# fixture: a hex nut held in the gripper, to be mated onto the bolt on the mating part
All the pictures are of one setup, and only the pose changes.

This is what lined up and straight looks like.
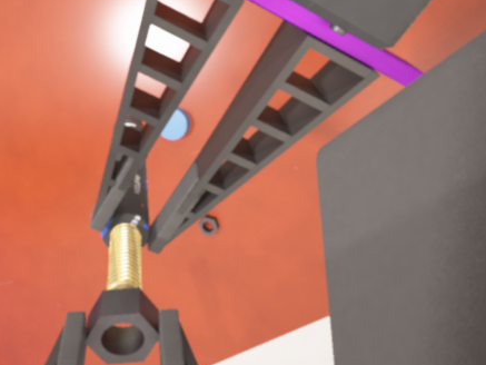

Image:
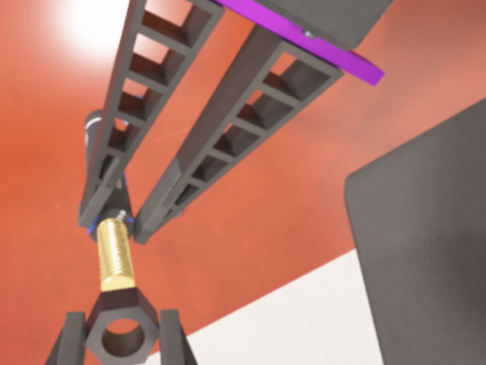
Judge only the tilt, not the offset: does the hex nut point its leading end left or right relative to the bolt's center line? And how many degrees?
1.7 degrees right
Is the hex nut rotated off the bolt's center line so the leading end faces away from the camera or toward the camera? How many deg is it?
12.9 degrees away

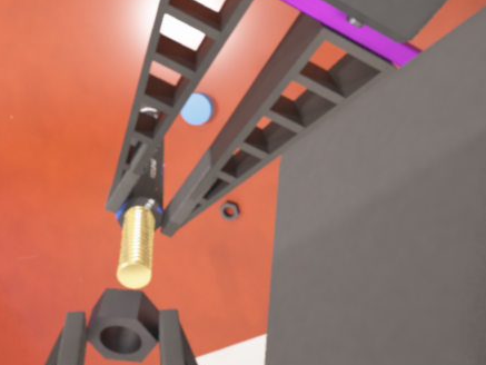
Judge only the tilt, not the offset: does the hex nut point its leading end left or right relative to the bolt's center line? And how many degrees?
5.5 degrees right
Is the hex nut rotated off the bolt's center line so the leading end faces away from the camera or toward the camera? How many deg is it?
3.8 degrees toward

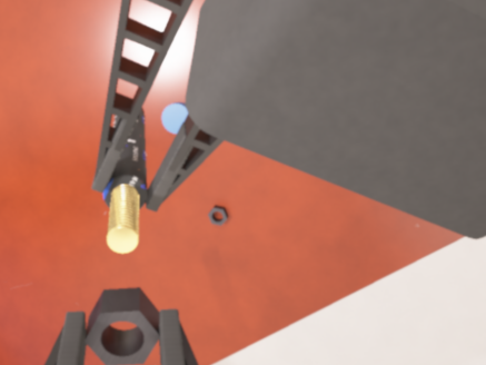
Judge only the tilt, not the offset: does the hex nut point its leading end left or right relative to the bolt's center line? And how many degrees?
1.1 degrees right
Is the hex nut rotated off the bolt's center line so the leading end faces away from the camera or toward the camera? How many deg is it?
2.8 degrees away

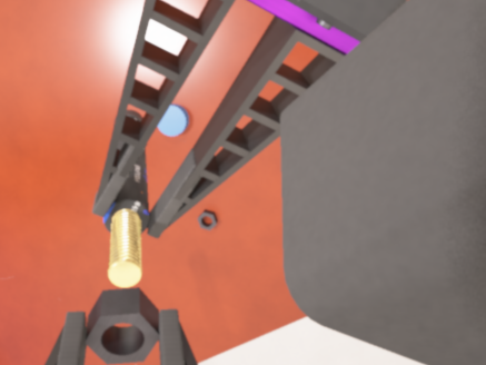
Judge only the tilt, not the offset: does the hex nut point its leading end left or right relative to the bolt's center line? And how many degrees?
0.0 degrees
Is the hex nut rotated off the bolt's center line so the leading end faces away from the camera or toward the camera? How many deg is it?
0.0 degrees

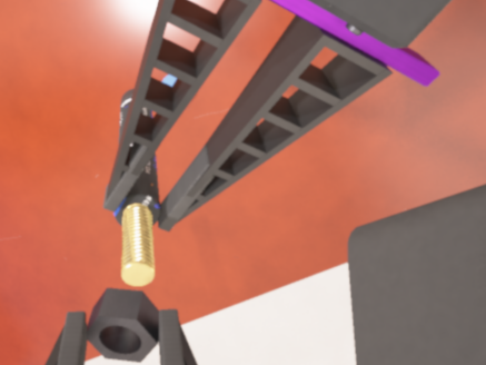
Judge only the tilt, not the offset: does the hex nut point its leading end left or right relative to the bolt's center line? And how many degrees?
11.0 degrees right
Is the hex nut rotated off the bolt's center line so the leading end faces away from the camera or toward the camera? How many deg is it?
0.3 degrees away
